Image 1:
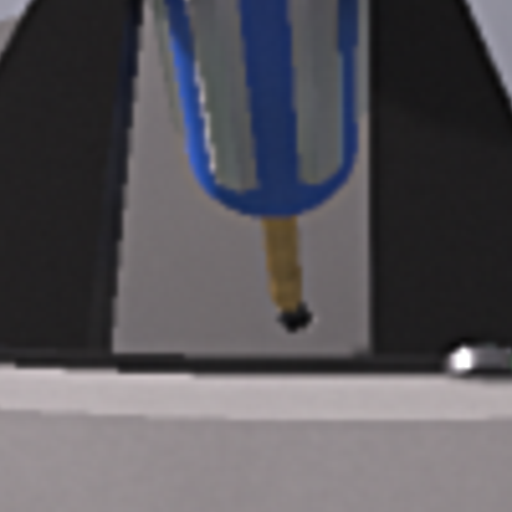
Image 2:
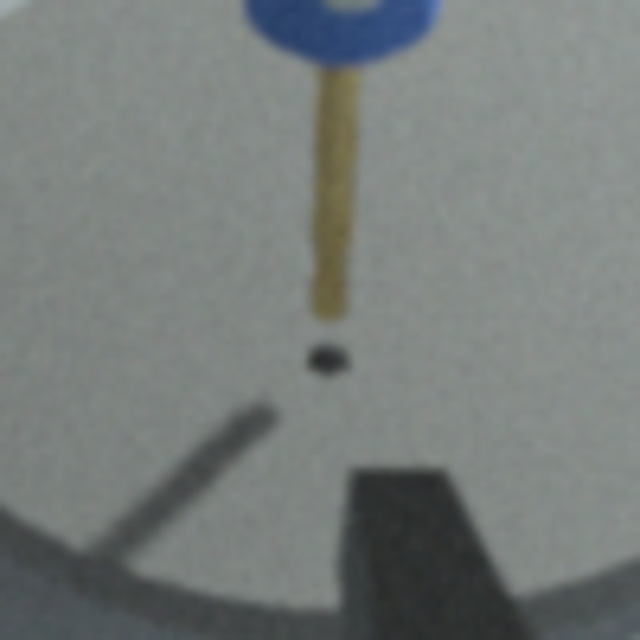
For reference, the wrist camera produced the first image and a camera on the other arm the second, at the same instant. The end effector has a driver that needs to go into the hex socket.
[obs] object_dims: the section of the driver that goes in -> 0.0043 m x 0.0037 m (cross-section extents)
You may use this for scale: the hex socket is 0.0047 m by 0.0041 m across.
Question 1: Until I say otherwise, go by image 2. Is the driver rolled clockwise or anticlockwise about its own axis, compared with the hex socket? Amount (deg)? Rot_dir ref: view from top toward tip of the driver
Can't tell exactly from this view: probably between 36° clockwise and 2° anticlockwise. A closer look or another angle would help.
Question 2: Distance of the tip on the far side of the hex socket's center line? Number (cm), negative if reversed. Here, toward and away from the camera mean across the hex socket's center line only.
0.1
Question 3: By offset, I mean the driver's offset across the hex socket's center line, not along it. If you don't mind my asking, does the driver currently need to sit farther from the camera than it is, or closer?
closer
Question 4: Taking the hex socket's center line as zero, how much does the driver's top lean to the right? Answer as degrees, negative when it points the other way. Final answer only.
0
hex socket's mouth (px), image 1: (296,316)
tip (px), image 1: (286,298)
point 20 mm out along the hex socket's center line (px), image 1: (291,252)
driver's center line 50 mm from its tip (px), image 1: (269,99)
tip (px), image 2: (329,311)
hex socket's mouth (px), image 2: (327,359)
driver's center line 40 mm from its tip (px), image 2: (340,7)
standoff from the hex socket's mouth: 0.6 cm
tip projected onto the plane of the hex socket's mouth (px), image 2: (327,352)
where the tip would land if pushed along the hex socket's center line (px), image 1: (288,317)
